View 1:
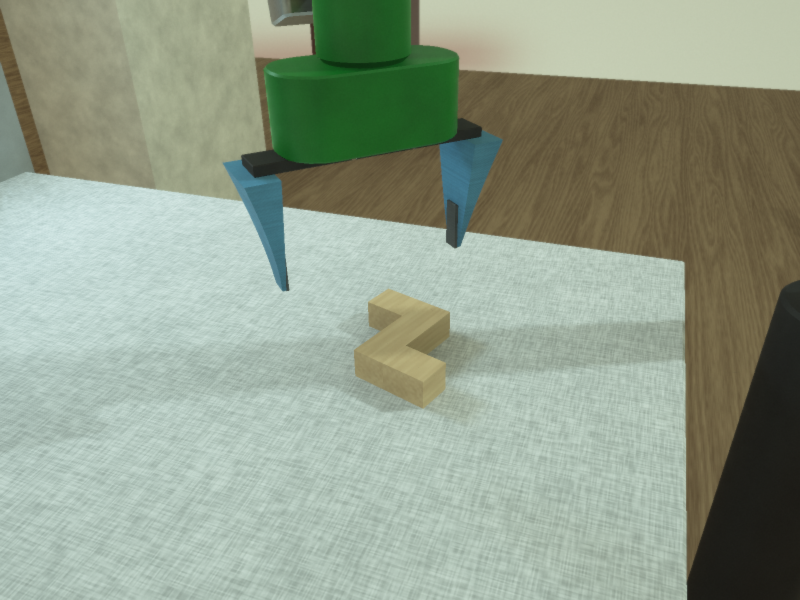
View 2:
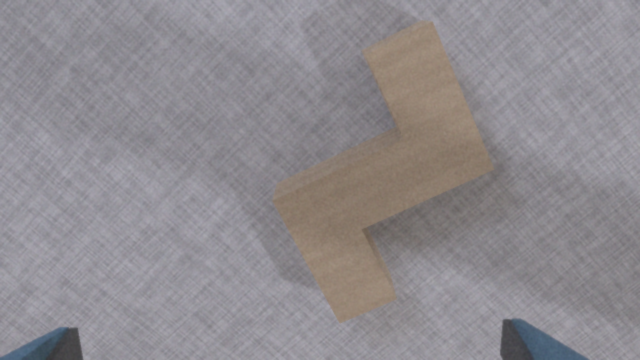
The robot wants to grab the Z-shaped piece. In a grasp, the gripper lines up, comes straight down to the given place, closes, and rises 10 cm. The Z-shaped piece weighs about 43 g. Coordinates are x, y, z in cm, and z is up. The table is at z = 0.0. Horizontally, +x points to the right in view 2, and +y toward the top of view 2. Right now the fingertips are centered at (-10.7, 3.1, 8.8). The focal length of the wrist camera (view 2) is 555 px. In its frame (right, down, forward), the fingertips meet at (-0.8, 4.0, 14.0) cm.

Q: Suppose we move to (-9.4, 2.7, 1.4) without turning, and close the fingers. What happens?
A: It's held firmly, and lifts cleanly.

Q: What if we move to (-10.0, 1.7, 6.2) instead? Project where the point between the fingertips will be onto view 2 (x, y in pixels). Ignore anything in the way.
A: (318, 330)
